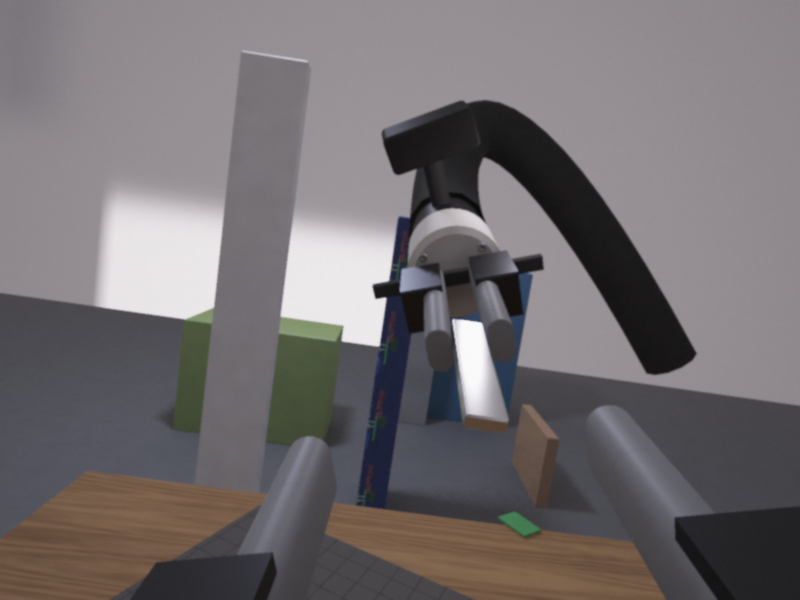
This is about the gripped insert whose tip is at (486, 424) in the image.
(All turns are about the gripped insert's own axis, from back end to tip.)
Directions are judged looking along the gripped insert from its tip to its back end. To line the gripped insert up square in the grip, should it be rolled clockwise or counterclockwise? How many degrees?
Counterclockwise, 20°

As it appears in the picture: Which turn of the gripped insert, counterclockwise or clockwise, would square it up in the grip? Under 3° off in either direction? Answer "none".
Counterclockwise

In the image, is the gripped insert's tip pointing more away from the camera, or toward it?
Toward

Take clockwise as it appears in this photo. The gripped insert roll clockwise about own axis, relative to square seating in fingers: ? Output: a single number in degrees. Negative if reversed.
20

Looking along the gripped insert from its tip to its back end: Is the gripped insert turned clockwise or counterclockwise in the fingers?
Clockwise
